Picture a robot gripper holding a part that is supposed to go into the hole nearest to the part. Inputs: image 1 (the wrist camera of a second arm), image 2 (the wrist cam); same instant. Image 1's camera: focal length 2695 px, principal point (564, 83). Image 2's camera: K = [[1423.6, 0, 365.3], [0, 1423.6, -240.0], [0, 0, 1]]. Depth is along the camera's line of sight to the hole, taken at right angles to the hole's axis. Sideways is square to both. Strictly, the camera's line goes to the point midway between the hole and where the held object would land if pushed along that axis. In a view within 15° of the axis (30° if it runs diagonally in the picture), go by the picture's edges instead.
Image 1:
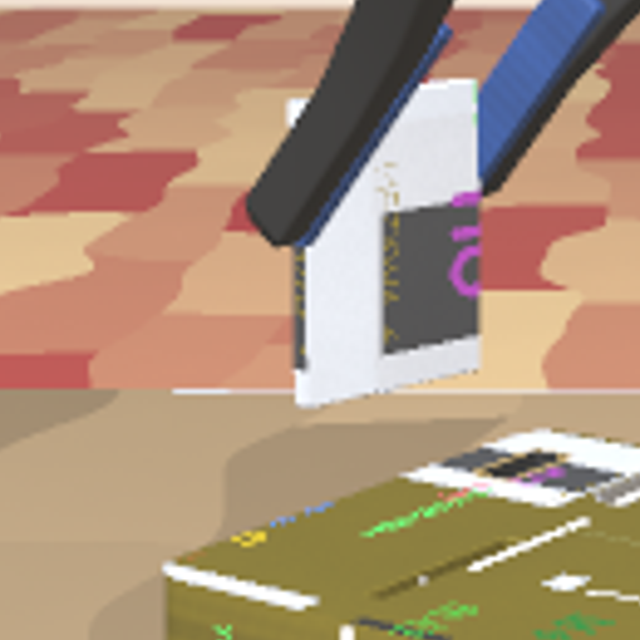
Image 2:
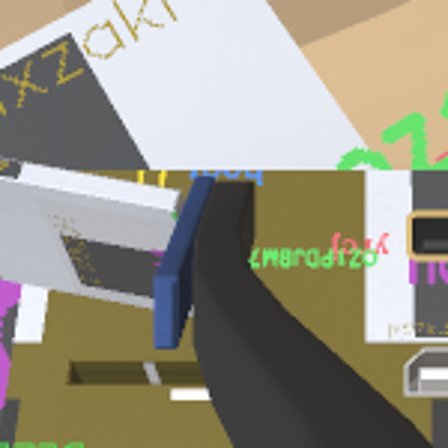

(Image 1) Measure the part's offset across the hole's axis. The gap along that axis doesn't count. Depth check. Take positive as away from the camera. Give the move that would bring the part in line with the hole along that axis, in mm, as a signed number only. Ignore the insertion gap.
+2.2
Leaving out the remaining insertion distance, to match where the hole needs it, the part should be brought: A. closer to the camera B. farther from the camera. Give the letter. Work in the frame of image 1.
B
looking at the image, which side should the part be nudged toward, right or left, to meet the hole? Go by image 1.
right
